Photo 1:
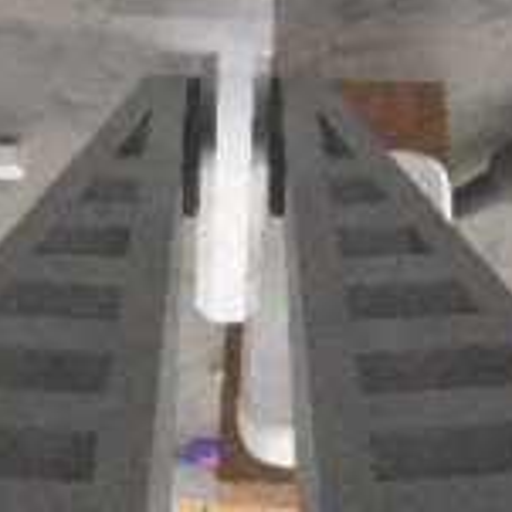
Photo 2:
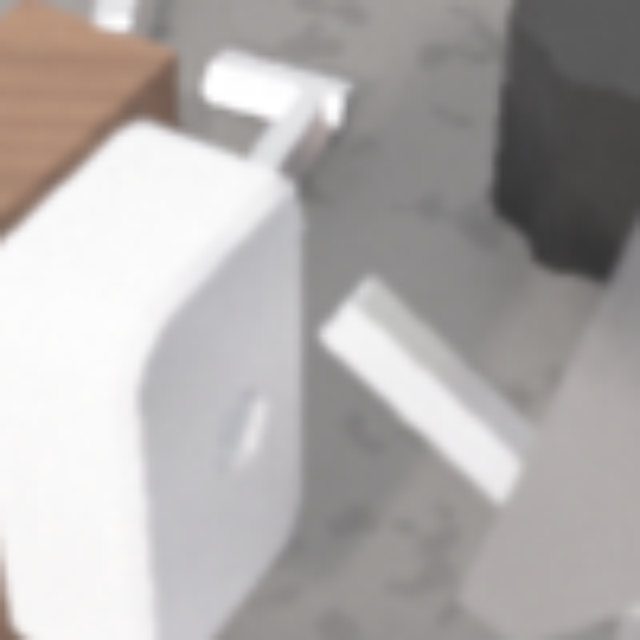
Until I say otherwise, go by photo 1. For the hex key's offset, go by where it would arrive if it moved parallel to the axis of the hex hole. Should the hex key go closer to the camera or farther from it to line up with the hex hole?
Farther
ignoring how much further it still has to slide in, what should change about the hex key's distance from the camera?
make it farther
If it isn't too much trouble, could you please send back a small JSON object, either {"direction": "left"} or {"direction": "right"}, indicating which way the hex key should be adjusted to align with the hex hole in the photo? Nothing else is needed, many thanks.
{"direction": "right"}
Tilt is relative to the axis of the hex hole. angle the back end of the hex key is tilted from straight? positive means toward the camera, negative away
-30.4°
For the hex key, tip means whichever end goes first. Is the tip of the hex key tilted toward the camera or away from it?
toward
